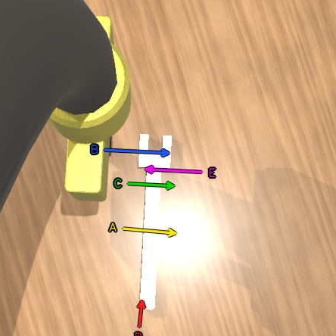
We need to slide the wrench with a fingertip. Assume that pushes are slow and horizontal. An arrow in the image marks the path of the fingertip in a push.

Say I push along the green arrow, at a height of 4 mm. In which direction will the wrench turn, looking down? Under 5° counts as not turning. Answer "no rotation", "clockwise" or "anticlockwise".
clockwise
